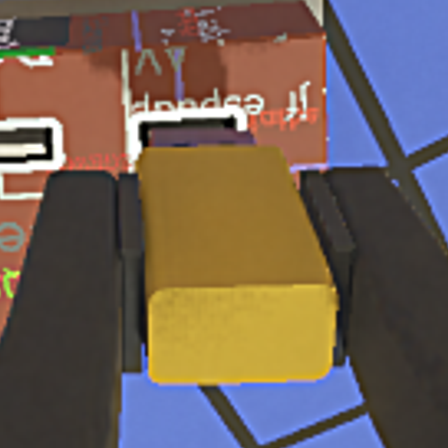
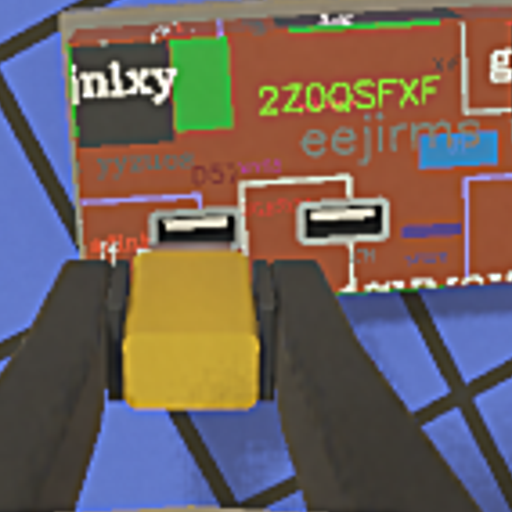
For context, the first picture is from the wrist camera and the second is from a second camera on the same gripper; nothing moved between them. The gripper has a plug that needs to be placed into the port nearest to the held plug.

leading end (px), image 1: [200, 146]
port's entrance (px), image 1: [187, 135]
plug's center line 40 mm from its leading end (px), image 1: [236, 309]
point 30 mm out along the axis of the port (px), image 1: [208, 238]
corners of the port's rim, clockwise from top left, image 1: [137, 121], [236, 114], [237, 149], [139, 156]
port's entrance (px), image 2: [196, 230]
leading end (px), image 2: [191, 257]
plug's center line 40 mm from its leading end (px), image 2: [191, 356]
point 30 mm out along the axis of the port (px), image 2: [197, 293]
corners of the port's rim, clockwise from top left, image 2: [155, 218], [235, 213], [236, 242], [158, 247]
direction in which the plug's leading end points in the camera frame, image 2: [0.00, -0.22, 0.97]
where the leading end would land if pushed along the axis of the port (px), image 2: [191, 241]
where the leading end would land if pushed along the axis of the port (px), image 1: [194, 122]
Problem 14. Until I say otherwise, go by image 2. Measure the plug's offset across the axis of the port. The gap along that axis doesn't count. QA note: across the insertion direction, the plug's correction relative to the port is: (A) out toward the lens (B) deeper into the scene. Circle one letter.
A
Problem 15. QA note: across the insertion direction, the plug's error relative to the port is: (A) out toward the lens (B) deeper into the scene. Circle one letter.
B
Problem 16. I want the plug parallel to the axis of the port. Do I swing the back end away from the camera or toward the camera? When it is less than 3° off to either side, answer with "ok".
ok
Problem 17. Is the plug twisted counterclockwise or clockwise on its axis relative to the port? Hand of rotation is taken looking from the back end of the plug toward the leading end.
clockwise
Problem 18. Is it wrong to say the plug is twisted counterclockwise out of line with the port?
Yes
